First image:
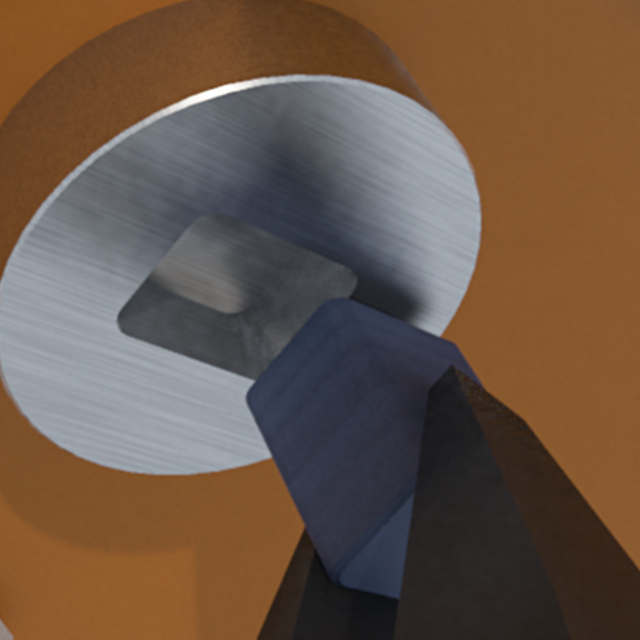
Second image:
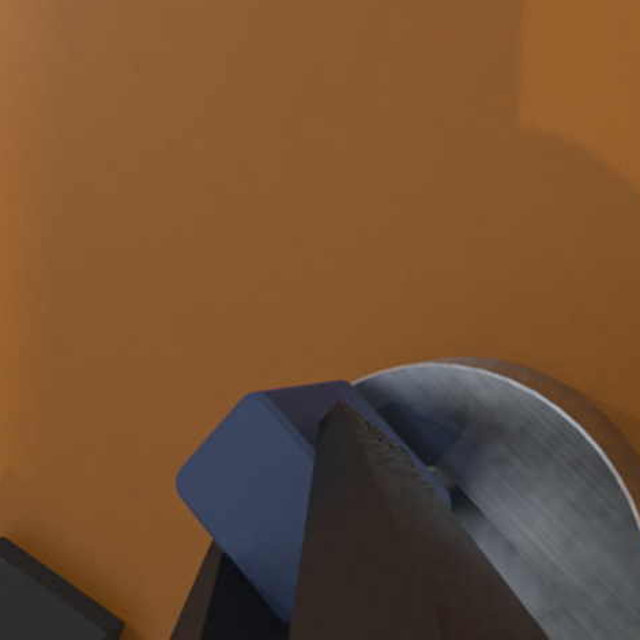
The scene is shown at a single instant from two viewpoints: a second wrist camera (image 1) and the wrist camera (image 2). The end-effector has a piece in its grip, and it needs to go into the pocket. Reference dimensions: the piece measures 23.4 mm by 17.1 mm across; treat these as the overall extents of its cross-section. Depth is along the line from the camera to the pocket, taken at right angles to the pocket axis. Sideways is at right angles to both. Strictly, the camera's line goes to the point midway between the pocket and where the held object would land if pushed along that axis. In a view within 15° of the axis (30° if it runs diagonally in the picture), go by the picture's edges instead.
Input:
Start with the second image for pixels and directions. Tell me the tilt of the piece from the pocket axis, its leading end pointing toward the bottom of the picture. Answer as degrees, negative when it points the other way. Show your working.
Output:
Leading end at [359, 479]
20 mm back along its center line: [294, 500]
If it were straight, that would be at [299, 503]
The difference has a component of 4.7 px toward the top of the picture
At about 8.57 px/mm, that's 4.7 / 8.57 = 0.5 mm
Its tail end leans asin(0.5 / 20) = 1° that way, so its leading end points toward the bottom of the picture
Final answer: 1
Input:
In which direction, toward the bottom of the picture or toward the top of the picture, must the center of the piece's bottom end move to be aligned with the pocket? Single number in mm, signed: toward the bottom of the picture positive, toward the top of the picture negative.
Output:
15.9
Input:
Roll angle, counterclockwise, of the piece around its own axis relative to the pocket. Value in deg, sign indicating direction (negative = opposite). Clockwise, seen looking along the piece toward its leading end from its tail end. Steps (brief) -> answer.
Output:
Across its leading end, its midline runs from [306, 419] to [414, 543]
Matched to the pocket, that would run from [306, 420] to [415, 542]
So it's rolled about 1° clockwise
Final answer: -1
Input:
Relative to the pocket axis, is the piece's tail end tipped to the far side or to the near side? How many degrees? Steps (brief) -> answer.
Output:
If it were straight, the piece would be seen about 23° from end-on
It's seen about 24° from end-on
Its tail end leans 24 - 23 = 1° to the far side, so its leading end points to the near side
Final answer: 1° to the far side
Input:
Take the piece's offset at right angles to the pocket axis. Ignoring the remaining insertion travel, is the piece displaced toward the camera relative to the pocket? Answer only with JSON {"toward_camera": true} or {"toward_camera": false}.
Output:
{"toward_camera": false}
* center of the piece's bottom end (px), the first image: [352, 370]
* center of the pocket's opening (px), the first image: [240, 301]
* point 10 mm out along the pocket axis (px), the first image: [269, 363]
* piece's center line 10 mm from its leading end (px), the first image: [388, 432]
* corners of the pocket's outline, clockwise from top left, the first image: [206, 205], [367, 276], [271, 387], [105, 328]
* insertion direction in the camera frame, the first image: [-0.39, -0.52, 0.76]
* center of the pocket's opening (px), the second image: [450, 572]
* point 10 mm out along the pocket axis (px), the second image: [427, 588]
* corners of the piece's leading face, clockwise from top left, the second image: [342, 379], [453, 502], [376, 583], [271, 458]
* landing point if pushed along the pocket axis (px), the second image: [369, 475]
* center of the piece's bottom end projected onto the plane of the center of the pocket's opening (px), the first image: [340, 347]
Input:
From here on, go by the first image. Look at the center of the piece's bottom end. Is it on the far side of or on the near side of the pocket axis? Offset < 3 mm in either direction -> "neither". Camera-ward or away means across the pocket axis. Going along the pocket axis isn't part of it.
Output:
far side
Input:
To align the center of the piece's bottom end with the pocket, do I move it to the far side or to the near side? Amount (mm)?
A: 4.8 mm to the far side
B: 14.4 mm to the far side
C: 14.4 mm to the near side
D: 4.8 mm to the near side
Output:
C
